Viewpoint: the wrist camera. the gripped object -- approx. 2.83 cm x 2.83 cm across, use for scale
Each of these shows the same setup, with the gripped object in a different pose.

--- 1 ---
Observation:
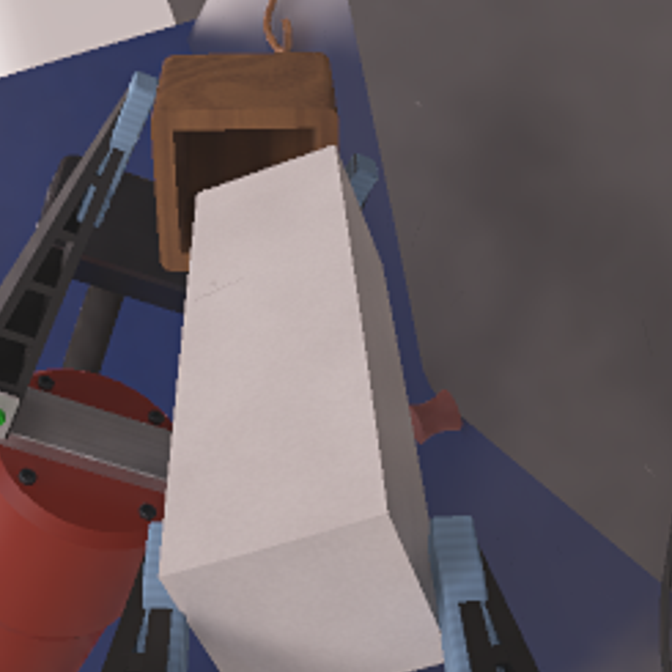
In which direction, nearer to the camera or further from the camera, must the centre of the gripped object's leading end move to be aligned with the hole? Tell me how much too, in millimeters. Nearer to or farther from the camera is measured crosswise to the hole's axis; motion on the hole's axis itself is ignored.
nearer, 2.6 mm
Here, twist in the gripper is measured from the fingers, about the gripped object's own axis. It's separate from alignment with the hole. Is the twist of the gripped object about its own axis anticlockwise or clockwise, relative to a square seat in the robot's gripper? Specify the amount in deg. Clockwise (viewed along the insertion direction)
anticlockwise, 20 deg
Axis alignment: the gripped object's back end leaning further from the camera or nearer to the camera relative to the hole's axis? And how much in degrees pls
nearer, 2 deg
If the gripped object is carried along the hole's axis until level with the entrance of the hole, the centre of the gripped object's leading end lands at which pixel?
(290, 203)
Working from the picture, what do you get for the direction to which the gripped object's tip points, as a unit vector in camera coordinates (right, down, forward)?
[0.00, -0.47, 0.88]

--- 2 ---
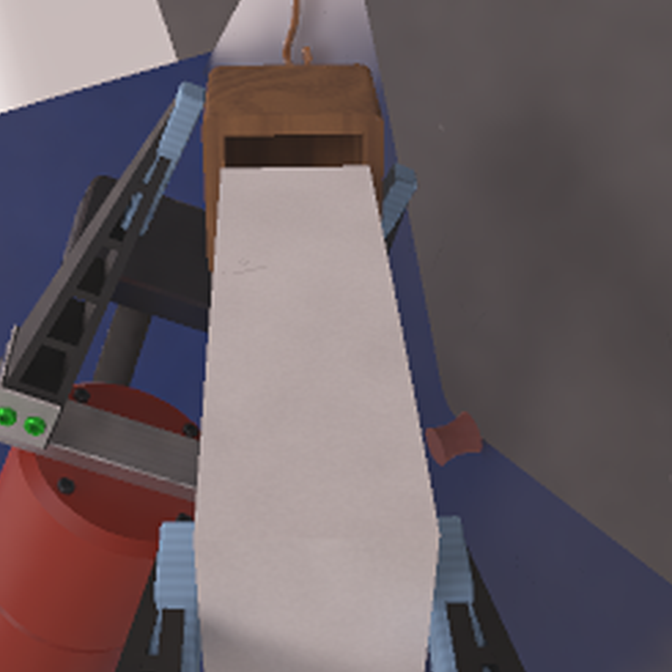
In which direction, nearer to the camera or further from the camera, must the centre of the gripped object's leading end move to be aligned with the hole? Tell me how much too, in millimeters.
0.0 mm
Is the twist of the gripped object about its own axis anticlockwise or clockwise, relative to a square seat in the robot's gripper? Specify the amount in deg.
0 deg
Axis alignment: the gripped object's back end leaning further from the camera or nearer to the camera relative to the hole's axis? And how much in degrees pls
0 deg
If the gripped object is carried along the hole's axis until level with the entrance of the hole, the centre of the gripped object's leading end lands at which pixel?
(293, 197)
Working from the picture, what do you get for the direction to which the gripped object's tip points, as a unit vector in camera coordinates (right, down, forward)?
[0.01, -0.47, 0.88]

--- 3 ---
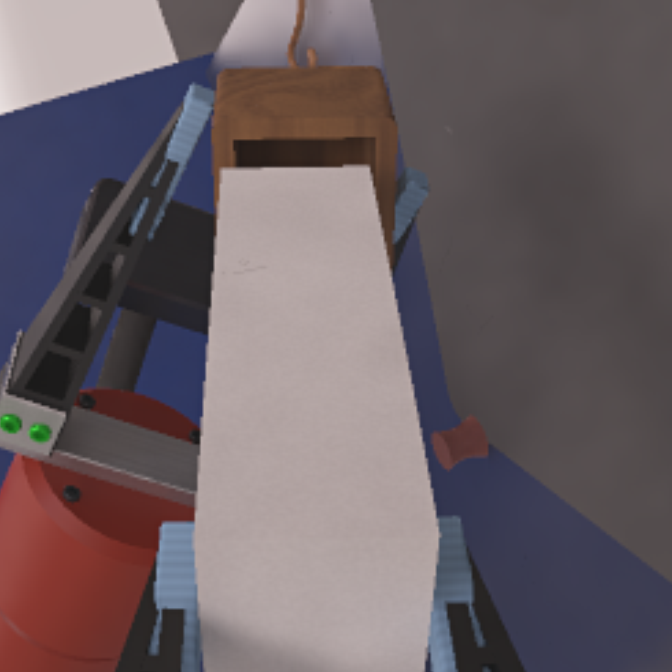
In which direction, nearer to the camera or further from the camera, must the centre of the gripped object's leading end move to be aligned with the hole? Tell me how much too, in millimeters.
nearer, 0.8 mm
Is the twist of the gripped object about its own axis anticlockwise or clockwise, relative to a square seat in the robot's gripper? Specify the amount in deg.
0 deg
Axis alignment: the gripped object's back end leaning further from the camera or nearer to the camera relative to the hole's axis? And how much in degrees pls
0 deg
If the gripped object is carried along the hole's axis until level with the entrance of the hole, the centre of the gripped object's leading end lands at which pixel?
(294, 206)
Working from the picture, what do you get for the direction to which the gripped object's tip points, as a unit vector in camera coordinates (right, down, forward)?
[0.01, -0.47, 0.88]

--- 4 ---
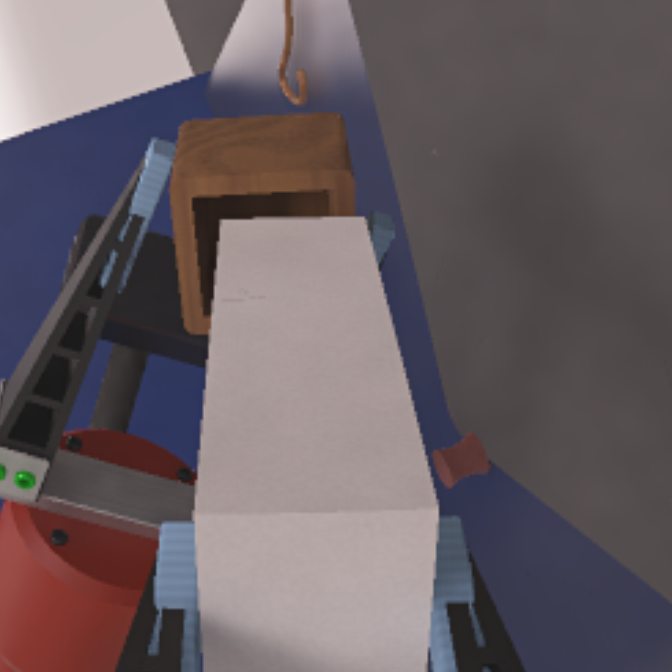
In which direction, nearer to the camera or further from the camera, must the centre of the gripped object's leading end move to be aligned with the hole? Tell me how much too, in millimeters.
nearer, 2.2 mm
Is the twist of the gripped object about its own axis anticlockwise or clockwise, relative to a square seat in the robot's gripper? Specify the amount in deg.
0 deg
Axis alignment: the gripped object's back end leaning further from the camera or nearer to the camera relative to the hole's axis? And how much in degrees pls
nearer, 8 deg
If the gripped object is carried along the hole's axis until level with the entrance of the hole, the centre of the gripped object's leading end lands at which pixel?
(292, 264)
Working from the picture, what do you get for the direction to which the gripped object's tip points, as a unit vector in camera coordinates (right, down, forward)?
[0.00, -0.34, 0.94]

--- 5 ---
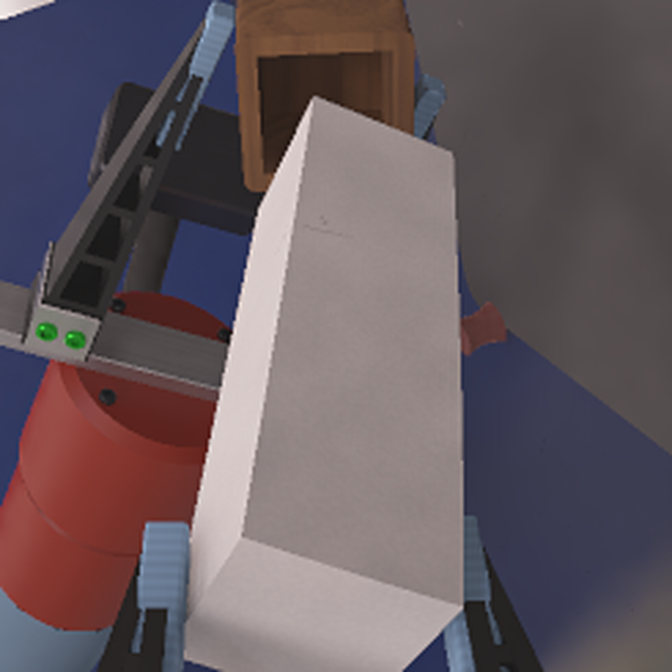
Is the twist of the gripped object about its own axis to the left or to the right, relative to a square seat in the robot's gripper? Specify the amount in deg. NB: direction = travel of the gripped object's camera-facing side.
right, 22 deg
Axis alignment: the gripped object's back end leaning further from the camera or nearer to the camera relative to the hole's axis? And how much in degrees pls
further, 1 deg
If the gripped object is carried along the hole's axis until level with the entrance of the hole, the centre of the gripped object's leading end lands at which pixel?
(343, 112)
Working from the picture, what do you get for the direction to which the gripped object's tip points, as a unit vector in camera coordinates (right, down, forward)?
[0.12, -0.58, 0.80]

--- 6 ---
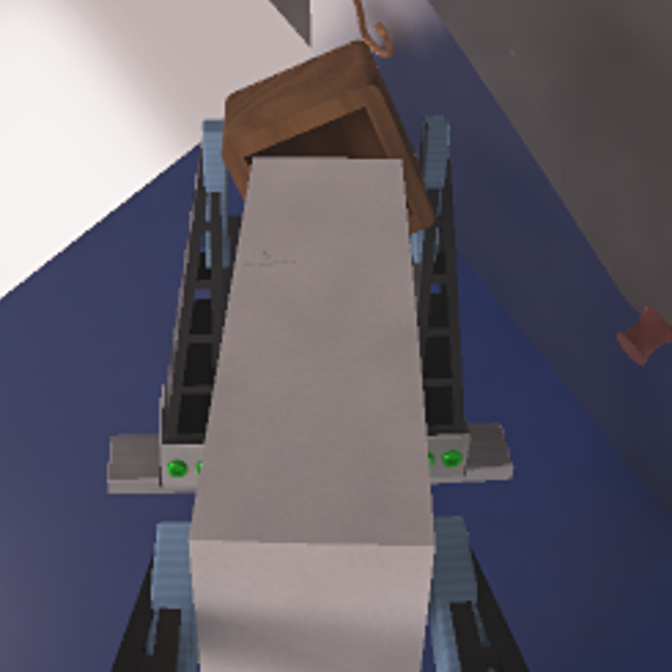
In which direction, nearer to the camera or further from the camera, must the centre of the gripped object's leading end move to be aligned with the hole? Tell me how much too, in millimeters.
further, 5.4 mm
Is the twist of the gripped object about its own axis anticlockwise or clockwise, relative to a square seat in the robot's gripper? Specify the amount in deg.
0 deg
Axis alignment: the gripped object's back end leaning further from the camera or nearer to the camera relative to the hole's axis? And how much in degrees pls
further, 1 deg
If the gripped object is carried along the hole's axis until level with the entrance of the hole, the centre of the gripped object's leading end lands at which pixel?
(320, 165)
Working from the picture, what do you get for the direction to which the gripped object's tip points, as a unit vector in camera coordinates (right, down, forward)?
[0.07, -0.49, 0.87]

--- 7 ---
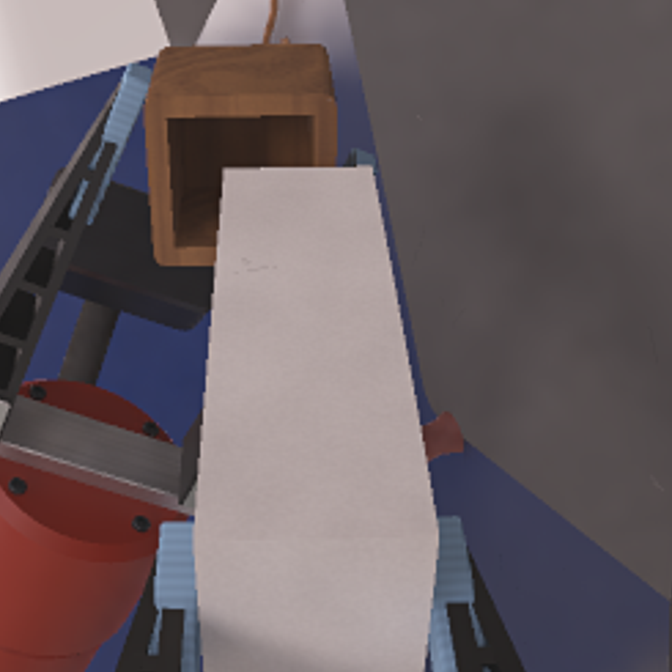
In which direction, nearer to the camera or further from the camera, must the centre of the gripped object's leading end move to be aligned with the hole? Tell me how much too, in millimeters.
nearer, 8.3 mm
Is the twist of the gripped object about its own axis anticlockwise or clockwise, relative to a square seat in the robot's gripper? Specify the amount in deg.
0 deg
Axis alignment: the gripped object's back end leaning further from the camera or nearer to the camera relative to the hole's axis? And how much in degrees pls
0 deg
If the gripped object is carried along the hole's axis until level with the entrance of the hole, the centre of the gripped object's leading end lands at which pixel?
(297, 219)
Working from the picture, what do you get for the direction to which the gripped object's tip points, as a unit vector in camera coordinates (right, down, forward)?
[0.01, -0.47, 0.88]

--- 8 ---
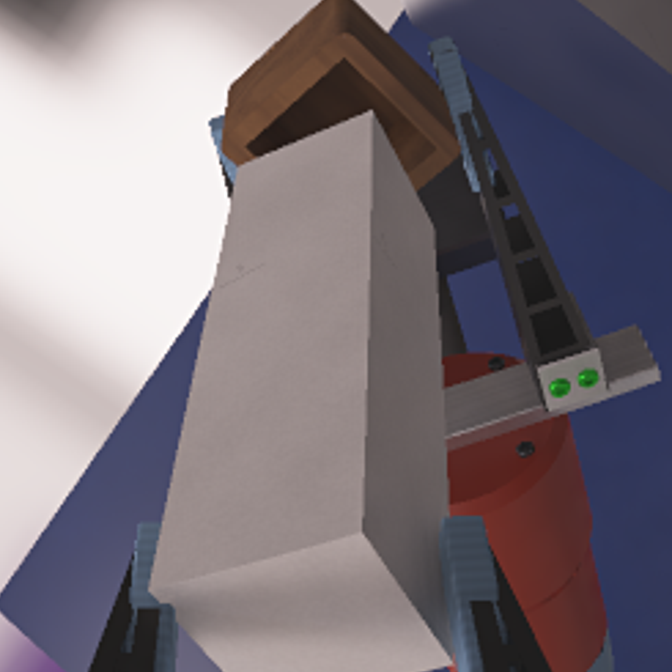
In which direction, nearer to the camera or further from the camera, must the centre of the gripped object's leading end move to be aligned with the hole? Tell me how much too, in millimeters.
nearer, 0.9 mm
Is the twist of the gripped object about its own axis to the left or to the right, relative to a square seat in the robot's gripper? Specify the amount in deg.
left, 27 deg
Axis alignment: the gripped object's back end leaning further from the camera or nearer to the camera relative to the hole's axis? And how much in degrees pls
further, 4 deg
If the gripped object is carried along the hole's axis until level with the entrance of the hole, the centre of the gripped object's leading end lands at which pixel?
(333, 152)
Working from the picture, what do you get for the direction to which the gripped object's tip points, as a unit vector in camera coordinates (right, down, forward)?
[0.10, -0.55, 0.83]
